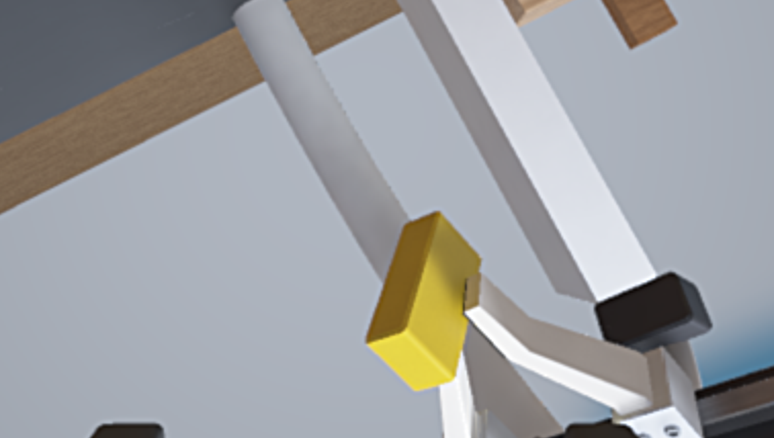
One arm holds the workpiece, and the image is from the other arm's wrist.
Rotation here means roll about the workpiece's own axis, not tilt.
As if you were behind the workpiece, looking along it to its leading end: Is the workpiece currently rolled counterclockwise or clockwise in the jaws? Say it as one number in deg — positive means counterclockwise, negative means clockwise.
8
